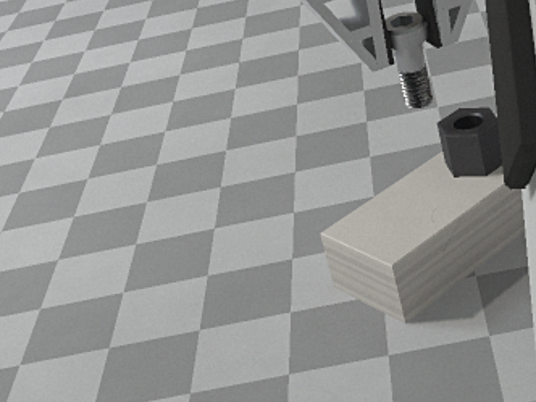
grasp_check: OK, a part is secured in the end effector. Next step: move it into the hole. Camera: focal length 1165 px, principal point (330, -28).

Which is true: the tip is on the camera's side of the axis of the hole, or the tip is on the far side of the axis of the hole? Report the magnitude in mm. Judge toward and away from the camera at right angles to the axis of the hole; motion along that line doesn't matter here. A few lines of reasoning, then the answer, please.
Tip at (419, 102), hole at (467, 121)
Gap along the axis ≈ 8.3 mm
Pushed straight in, it lands at (425, 128)
Its miss has a component of 0.8 px away from the camera
Scale that way ≈ 1.7 px/mm
Offset = 0.8 / 1.7 = 0.5 mm
Answer: Far side, 0.5 mm
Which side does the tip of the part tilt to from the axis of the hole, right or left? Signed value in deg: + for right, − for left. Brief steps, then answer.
Tip at (419, 102)
20 mm back along its center line: (406, 38)
If it were straight, that would be at (405, 36)
The difference has a component of 0.5 px right
At about 3.73 px/mm, that's 0.5 / 3.73 = 0.1 mm
Its top leans asin(0.1 / 20) = 0° that way
Answer: 0
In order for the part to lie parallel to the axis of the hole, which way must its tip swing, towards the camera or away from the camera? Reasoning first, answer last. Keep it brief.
If it were straight, the part would be seen about 64° from end-on
It's seen about 60° from end-on
Its top leans 64 - 60 = 4° towards the camera, so its tip points away from the camera
Answer: Towards
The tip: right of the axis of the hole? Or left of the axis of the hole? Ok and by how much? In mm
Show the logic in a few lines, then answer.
Tip at (419, 102), hole at (467, 121)
Gap along the axis ≈ 8.3 mm
Pushed straight in, it lands at (425, 128)
Its miss has a component of 43.2 px left
Scale that way ≈ 3.62 px/mm
Offset = 43.2 / 3.62 = 11.9 mm
Answer: Left, 11.9 mm
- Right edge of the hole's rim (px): (482, 118)
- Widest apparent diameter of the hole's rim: 30 px
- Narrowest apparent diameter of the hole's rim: 14 px
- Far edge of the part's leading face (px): (418, 95)
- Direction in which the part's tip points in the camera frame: [0.21, 0.90, 0.39]
